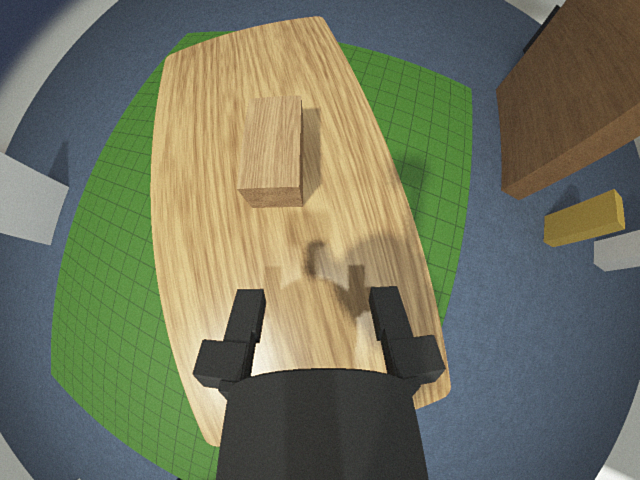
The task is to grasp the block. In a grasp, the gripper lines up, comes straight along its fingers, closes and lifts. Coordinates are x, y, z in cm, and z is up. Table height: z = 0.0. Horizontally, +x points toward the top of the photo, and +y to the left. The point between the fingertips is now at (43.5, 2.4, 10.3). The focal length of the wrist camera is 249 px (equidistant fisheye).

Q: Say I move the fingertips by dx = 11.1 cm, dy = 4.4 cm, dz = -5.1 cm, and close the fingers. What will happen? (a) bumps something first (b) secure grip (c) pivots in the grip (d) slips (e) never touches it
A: b

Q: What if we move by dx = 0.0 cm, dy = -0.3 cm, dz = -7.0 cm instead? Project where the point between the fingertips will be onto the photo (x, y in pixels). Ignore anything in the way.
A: (320, 291)

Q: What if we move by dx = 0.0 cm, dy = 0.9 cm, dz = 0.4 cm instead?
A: (301, 295)

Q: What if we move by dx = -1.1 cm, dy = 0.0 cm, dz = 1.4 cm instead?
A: (317, 316)

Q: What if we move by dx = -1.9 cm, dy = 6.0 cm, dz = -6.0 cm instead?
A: (247, 312)

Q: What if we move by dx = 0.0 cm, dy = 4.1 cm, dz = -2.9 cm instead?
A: (260, 292)

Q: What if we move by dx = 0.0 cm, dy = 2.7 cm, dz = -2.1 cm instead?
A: (277, 293)

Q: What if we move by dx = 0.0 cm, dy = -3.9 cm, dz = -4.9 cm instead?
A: (366, 291)

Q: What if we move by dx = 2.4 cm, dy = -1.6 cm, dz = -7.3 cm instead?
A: (335, 264)
